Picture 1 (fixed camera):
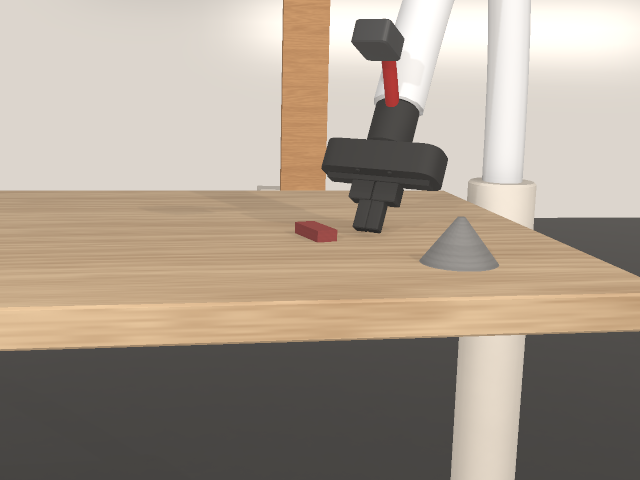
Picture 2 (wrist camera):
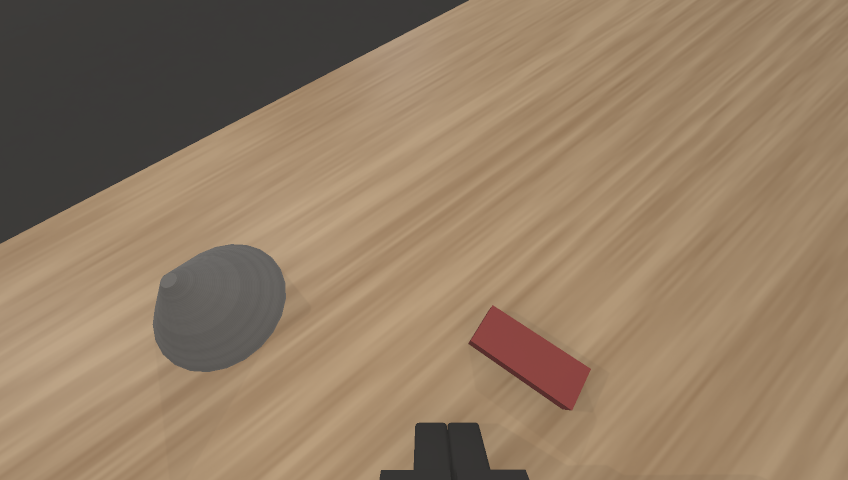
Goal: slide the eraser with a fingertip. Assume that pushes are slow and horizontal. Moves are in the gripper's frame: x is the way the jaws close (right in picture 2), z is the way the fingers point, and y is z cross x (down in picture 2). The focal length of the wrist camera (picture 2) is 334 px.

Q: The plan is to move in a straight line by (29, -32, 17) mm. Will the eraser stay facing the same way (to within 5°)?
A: No

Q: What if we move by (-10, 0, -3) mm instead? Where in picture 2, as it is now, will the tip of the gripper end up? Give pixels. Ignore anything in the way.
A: (424, 437)
